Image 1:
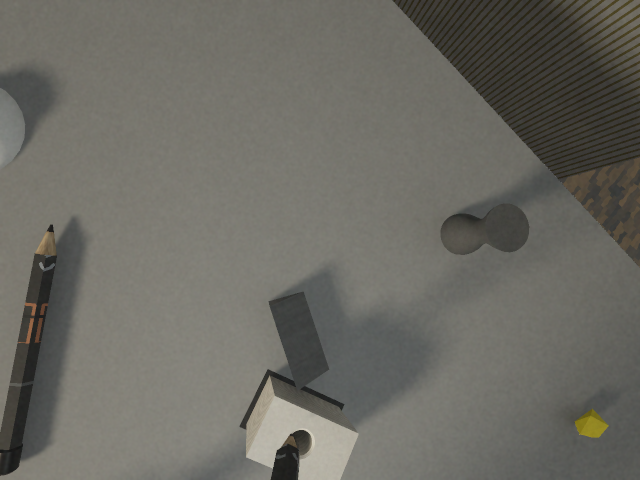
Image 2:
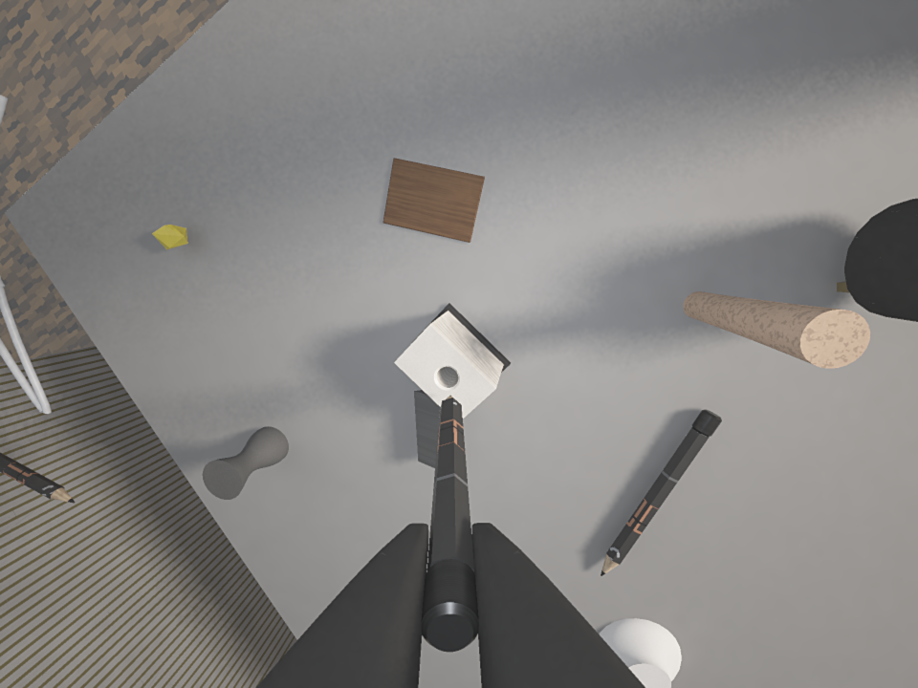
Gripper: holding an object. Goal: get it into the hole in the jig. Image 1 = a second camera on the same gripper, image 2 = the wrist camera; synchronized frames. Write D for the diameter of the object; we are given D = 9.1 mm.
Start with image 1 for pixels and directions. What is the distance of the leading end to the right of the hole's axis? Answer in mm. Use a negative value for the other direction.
-2.4

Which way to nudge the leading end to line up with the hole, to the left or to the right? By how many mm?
2.4 mm right

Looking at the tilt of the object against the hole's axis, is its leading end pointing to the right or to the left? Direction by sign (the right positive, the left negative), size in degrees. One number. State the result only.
13

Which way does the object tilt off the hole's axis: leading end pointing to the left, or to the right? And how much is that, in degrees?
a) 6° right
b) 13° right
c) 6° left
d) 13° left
b

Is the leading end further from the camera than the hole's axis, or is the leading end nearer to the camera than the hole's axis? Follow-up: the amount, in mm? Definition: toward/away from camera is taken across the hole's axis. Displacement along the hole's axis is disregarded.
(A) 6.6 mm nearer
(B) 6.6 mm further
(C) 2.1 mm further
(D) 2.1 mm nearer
A

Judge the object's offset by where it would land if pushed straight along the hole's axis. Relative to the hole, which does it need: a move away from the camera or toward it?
away
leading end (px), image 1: [291, 434]
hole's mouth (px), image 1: [300, 443]
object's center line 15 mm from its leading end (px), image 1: [287, 458]
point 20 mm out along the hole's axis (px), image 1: [309, 469]
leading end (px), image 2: [450, 396]
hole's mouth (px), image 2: [446, 378]
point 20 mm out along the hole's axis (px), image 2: [434, 396]
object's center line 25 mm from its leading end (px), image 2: [450, 419]
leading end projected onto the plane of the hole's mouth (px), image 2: [452, 392]
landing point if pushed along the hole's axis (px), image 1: [290, 430]

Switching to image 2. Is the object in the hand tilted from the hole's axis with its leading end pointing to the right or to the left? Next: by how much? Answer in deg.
13° left

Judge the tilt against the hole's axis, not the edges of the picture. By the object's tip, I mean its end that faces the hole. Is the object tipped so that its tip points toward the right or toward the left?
Its tip points toward the left.

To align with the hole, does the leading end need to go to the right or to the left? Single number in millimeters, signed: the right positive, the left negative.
-2.6

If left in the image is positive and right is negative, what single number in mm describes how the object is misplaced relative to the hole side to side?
-2.6 mm
